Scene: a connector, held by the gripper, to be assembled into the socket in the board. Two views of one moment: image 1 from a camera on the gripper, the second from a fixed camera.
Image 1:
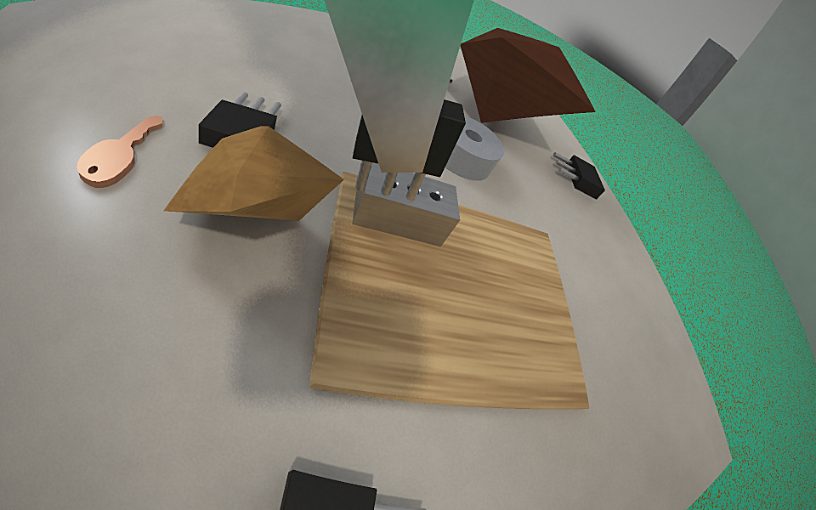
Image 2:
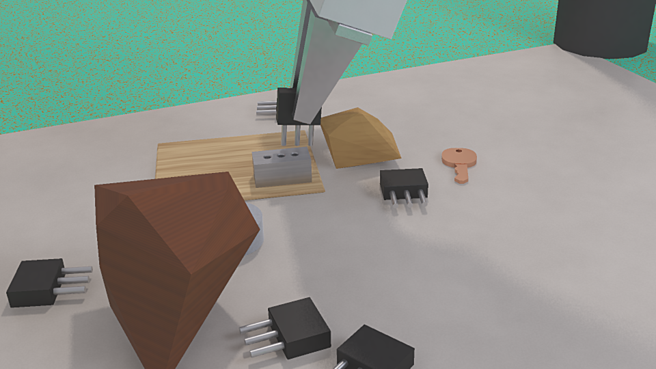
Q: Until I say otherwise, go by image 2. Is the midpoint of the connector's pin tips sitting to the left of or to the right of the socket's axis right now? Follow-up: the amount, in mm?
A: right, 9.6 mm

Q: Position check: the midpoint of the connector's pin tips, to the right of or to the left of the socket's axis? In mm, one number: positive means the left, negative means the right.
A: -9.6

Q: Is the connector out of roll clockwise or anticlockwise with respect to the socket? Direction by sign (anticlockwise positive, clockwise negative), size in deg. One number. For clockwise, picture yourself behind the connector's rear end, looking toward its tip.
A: 0.0

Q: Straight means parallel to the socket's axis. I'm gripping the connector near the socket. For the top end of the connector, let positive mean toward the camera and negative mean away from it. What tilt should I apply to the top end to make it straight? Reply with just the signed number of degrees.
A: 2.6

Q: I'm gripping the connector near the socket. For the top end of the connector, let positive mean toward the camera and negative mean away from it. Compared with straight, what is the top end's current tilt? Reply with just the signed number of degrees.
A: -2.6

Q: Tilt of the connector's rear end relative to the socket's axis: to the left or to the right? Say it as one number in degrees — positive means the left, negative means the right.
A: -5.5

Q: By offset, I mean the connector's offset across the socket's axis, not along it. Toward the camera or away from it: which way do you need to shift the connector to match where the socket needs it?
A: Toward

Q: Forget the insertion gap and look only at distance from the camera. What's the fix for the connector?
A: Move it toward the camera.
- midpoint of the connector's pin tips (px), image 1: (385, 192)
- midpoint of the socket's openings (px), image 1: (414, 189)
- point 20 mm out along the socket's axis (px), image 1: (439, 143)
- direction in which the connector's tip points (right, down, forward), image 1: [-0.27, 0.56, 0.78]
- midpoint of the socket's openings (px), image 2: (281, 155)
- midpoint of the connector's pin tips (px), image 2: (296, 144)
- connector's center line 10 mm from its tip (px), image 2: (297, 129)
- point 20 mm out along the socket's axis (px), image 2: (279, 124)
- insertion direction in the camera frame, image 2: [0.02, 0.87, 0.49]
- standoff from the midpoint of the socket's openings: 2.1 mm
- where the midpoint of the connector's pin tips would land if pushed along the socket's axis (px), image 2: (297, 148)
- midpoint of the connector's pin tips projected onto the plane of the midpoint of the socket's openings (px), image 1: (383, 196)

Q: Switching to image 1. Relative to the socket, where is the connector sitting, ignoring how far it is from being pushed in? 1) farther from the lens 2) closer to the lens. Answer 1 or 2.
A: 2

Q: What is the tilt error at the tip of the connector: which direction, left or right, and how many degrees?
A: Right, 4.8°
